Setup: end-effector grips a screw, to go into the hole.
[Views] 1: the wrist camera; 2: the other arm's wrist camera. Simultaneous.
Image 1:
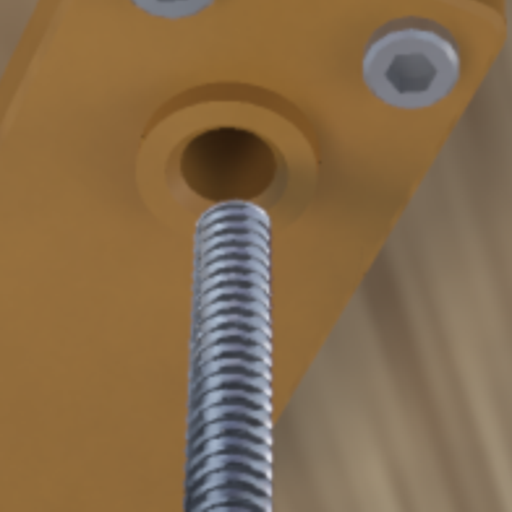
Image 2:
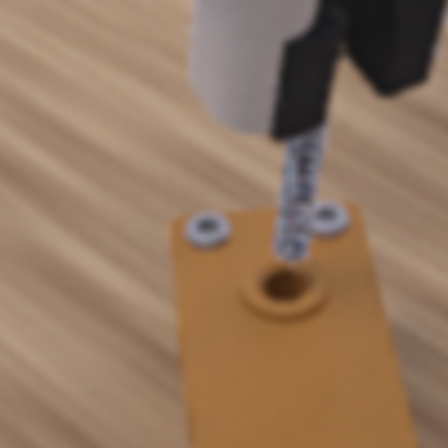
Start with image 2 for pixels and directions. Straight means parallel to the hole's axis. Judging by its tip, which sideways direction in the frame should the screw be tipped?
Right
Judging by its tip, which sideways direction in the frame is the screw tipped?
Left
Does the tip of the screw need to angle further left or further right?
Further right
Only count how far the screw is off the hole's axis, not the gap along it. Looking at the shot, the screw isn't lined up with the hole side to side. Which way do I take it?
Left
